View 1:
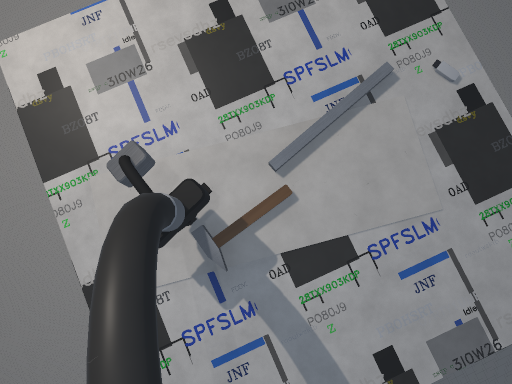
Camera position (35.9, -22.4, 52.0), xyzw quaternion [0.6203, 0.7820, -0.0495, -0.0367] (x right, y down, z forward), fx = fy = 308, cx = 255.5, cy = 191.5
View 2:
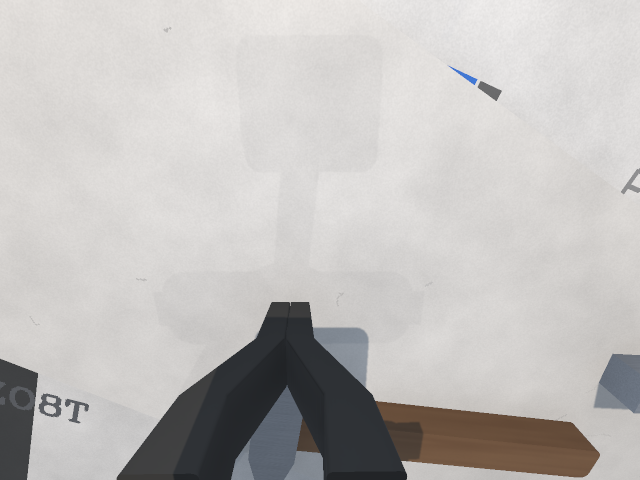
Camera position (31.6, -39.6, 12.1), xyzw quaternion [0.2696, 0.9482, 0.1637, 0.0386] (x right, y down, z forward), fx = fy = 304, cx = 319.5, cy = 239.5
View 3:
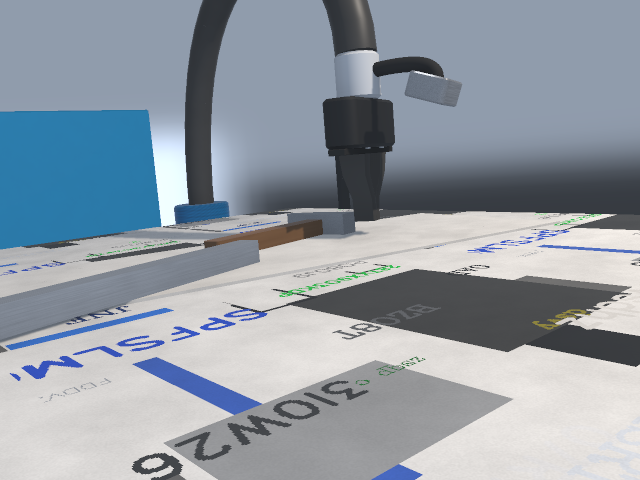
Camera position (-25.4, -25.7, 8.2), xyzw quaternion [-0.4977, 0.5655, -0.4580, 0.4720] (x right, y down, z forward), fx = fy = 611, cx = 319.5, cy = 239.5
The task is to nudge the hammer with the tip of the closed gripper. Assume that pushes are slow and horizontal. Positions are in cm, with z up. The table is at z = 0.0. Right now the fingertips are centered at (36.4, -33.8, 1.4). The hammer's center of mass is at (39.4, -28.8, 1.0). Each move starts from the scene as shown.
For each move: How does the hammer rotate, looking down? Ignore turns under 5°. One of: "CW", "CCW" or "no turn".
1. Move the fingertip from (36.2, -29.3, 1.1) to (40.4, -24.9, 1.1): CW
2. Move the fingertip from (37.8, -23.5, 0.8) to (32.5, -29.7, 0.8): CCW
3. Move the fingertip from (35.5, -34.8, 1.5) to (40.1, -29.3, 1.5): CCW
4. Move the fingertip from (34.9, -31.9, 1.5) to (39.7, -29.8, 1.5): CCW
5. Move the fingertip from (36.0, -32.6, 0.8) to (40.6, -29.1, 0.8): CCW
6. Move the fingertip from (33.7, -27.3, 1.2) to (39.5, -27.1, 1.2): CW
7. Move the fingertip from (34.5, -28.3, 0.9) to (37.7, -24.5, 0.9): CW
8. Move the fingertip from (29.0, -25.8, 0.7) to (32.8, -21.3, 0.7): CW
